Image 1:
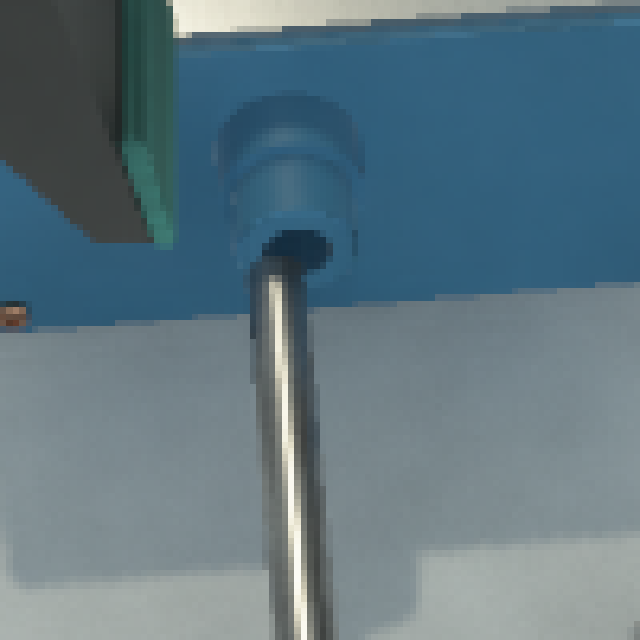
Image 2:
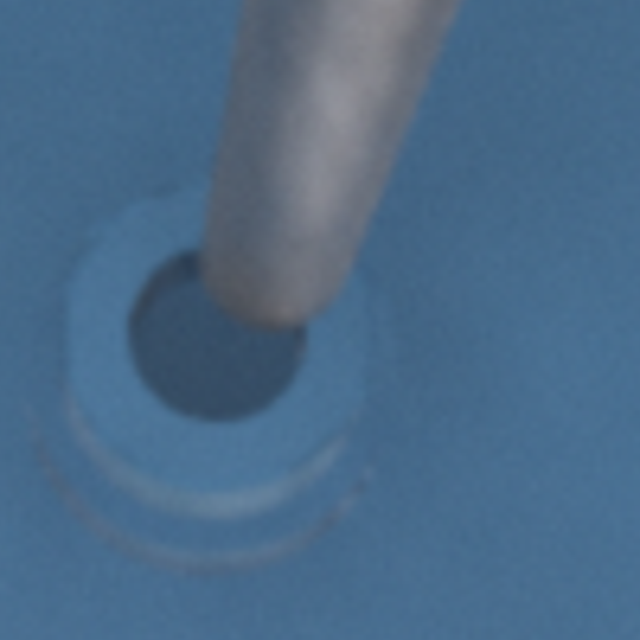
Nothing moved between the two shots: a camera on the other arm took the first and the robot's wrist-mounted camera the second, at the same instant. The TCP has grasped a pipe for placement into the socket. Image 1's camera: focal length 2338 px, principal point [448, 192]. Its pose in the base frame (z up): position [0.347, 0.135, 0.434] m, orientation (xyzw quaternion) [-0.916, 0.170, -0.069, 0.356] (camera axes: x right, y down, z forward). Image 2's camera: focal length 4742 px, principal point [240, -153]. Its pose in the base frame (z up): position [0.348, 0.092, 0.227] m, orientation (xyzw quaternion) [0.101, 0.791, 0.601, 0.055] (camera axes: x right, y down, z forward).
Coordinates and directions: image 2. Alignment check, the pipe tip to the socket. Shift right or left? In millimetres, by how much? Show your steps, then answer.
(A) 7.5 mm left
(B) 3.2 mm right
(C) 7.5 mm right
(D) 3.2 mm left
Tip at [274, 257], socket at [217, 333]
Gap along the axis ≈ 0.4 mm
Pushed straight in, it lands at [273, 259]
Its miss has a component of 56.3 px right
Scale that way ≈ 17.79 px/mm
Offset = 56.3 / 17.79 = 3.2 mm
Answer: D
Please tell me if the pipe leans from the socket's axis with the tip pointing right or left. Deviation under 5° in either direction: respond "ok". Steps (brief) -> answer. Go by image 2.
Tip at [274, 257]
50 mm back along its center line: [314, 115]
If it were straight, that would be at [314, 53]
The difference has a component of 0.2 px right
At about 21.71 px/mm, that's 0.2 / 21.71 = 0.0 mm
Its rear end leans asin(0.0 / 50) = 0° that way
Answer: ok
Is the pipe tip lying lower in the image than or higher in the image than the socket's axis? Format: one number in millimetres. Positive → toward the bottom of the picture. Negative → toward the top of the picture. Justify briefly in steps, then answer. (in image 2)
Tip at [274, 257], socket at [217, 333]
Gap along the axis ≈ 0.4 mm
Pushed straight in, it lands at [273, 259]
Its miss has a component of 74.9 px toward the top of the picture
Scale that way ≈ 17.59 px/mm
Offset = 74.9 / 17.59 = 4.3 mm
Answer: -4.3
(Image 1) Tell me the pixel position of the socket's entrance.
[297, 252]
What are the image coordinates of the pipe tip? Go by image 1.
[275, 275]
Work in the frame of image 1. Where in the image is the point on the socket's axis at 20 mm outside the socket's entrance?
[306, 361]
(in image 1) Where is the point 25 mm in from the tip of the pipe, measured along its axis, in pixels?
[286, 405]
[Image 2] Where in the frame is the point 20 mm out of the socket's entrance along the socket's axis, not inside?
[227, 267]
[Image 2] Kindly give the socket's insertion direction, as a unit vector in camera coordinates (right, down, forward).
[-0.03, 0.27, 0.96]
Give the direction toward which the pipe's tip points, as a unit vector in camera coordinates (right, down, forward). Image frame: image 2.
[-0.03, 0.22, 0.98]
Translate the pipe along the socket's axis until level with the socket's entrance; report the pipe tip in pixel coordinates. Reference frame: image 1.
[275, 273]
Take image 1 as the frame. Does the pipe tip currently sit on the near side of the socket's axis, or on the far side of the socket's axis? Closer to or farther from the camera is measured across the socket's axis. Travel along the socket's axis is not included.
far side
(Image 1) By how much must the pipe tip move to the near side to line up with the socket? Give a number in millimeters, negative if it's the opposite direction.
+4.1
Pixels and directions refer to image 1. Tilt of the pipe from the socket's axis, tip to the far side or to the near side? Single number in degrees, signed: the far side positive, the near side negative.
+3
